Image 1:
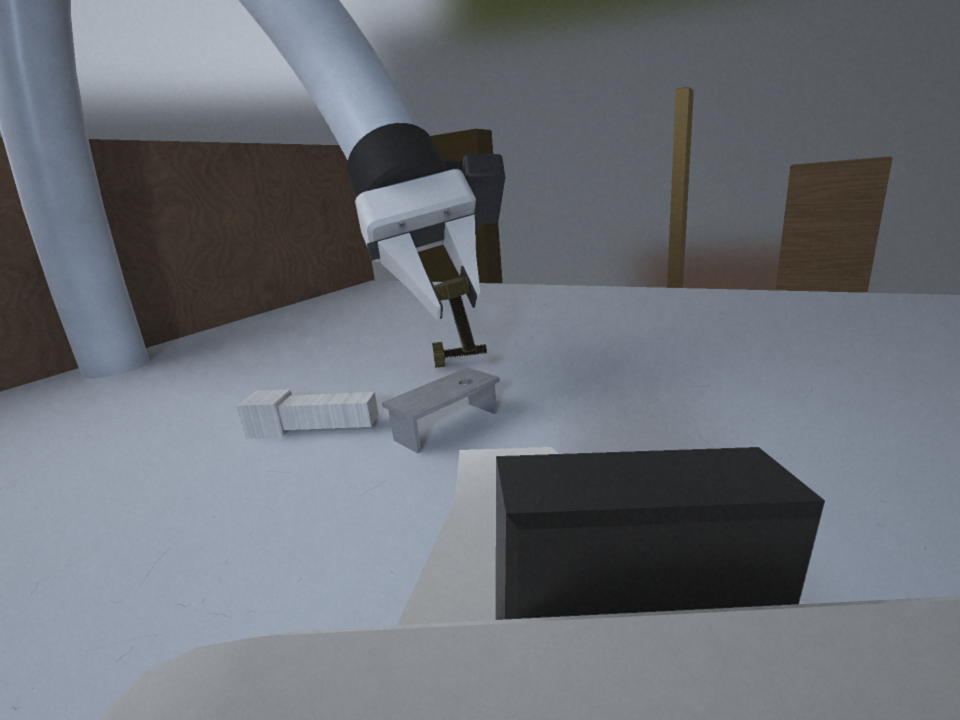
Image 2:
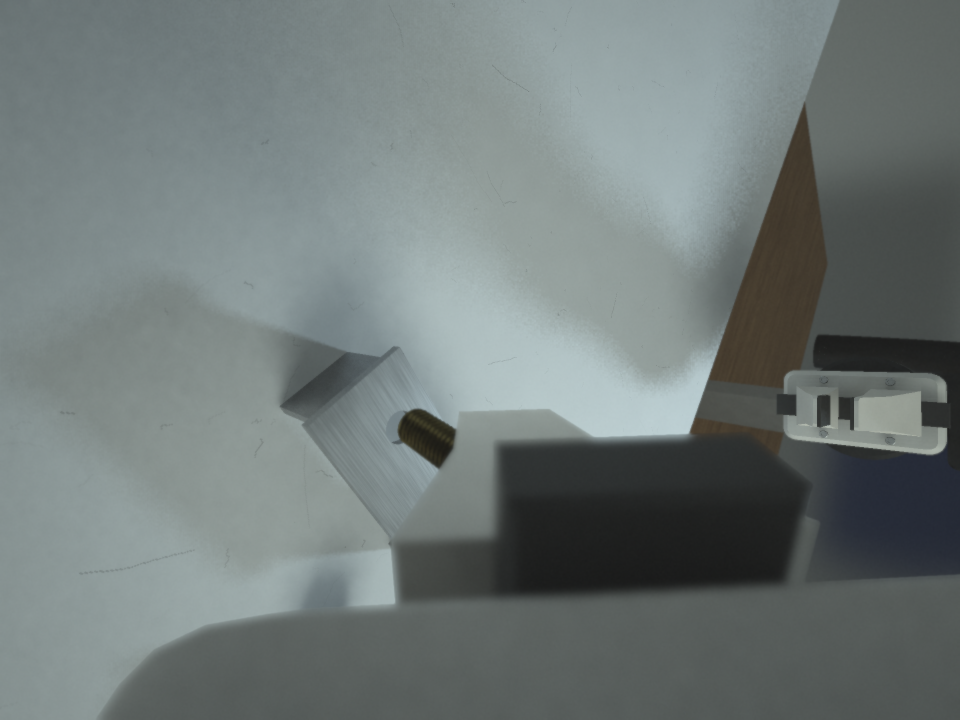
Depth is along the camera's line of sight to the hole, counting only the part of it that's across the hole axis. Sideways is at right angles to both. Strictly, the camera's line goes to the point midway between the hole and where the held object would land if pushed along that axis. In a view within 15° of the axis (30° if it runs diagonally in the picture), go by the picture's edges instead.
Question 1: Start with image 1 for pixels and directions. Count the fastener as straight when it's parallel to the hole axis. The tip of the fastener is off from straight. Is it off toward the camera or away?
toward

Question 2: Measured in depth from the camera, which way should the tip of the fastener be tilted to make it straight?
Away from the camera

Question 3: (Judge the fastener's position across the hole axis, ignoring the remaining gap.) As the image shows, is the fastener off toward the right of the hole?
Yes

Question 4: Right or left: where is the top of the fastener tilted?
left

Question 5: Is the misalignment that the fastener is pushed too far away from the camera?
Yes

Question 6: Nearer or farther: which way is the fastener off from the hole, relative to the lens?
Farther

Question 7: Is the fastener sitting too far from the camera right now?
Yes
